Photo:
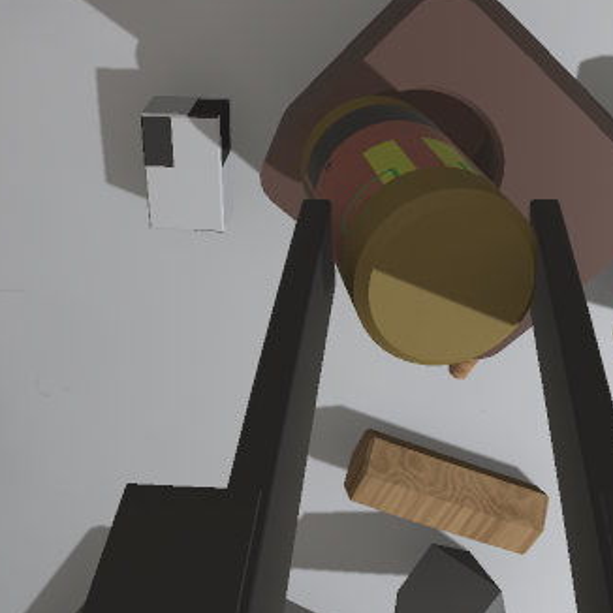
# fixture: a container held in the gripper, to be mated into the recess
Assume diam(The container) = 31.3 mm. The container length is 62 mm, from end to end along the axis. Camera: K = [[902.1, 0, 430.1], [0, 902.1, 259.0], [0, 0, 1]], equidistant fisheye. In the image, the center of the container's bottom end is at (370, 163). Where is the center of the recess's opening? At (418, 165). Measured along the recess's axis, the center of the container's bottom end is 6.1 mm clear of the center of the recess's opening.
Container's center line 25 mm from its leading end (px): (397, 203)
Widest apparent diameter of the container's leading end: 125 px
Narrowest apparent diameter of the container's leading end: 114 px
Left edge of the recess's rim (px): (340, 159)
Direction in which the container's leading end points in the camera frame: [-0.27, -0.41, 0.87]
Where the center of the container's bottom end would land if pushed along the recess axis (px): (372, 151)
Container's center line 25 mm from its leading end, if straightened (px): (363, 215)

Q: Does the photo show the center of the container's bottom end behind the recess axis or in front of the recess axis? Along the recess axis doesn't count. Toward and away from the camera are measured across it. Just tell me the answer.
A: In front

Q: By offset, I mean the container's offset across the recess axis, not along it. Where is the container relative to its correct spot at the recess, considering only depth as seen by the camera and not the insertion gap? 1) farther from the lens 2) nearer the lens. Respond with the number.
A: 2

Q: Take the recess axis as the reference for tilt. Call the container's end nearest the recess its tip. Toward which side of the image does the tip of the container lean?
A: Left

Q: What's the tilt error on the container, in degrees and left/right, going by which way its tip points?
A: 15° left

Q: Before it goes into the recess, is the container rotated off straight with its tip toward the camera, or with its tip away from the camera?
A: It's rotated with its tip away from the camera.

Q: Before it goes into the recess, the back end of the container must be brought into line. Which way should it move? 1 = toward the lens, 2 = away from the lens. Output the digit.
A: 2
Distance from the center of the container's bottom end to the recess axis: 11 mm
